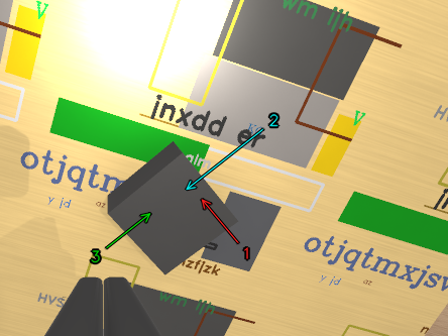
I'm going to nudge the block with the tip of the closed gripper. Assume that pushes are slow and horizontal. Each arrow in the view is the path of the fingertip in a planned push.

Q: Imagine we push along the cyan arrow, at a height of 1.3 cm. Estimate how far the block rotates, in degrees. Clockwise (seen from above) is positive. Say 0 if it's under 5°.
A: 0
